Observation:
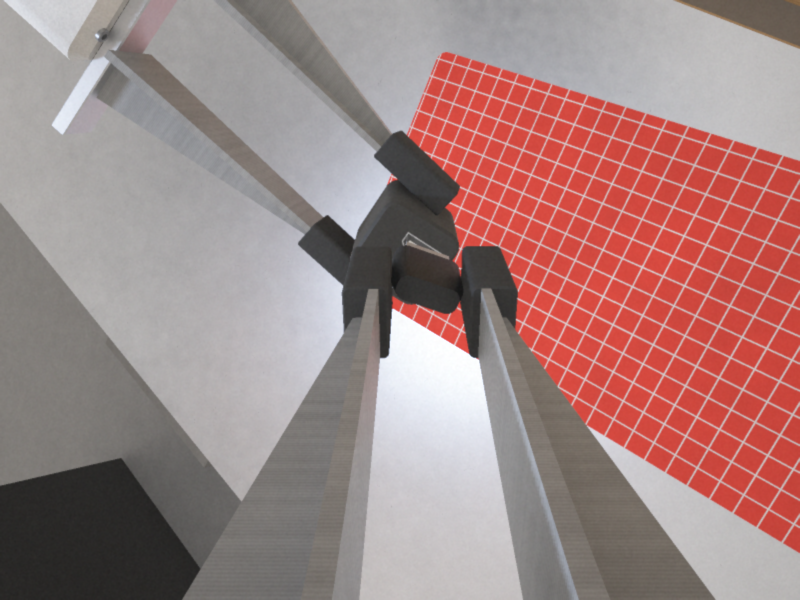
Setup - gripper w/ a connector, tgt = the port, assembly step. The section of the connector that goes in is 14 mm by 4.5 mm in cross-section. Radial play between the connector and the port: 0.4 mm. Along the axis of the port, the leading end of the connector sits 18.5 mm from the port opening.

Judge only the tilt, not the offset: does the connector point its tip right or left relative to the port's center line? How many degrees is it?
0°

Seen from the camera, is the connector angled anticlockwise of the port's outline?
Yes

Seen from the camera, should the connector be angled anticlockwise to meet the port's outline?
No

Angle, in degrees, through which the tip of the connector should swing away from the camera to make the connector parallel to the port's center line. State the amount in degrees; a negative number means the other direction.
0

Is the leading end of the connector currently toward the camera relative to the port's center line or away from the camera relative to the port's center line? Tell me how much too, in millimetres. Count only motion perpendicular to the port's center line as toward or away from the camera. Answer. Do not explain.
toward, 5.1 mm
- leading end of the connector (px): (425, 255)
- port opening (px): (422, 251)
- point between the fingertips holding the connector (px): (426, 277)
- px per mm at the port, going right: 2.9
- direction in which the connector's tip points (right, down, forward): [0.01, -0.40, 0.92]
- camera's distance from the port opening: 20.9 cm
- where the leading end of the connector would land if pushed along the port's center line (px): (424, 236)
